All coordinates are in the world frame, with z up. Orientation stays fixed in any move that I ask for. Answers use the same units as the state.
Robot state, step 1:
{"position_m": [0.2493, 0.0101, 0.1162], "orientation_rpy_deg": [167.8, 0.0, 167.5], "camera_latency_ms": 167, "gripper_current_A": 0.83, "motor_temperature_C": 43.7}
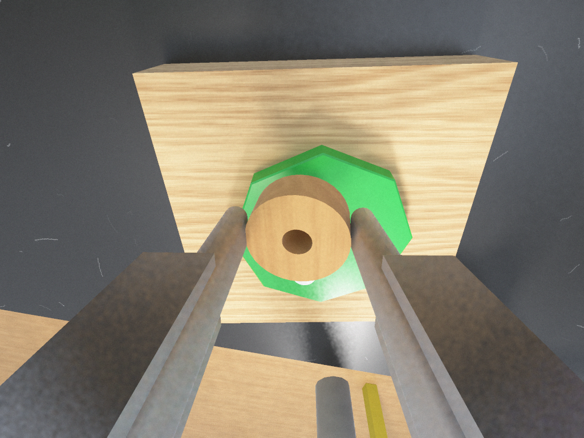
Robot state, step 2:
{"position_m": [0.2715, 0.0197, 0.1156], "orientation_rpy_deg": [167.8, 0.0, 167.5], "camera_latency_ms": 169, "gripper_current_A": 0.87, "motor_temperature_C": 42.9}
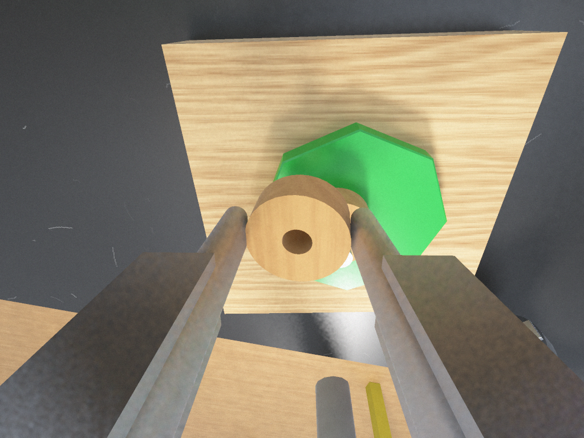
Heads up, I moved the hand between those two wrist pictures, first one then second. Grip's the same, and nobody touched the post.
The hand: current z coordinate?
0.1156
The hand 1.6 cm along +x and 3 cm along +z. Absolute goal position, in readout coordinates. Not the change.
[0.2875, 0.0197, 0.1456]
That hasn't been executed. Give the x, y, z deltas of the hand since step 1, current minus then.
[0.0222, 0.0096, -0.0006]
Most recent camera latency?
169 ms
